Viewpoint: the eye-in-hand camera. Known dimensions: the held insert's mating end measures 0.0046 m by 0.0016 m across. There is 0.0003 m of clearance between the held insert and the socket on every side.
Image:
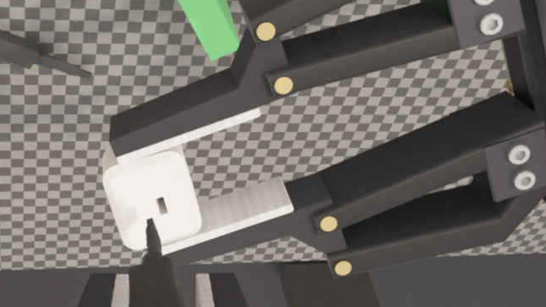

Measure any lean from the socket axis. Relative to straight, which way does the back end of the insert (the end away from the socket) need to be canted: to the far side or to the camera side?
Far side
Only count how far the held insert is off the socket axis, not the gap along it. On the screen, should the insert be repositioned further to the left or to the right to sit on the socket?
It should be repositioned further to the right.
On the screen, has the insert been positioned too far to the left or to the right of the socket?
It has been positioned too far to the left.
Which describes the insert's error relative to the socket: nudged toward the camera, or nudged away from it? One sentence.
It's nudged toward the camera.
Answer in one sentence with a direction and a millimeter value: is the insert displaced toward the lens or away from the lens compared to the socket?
It is displaced 1.1 mm toward the lens.
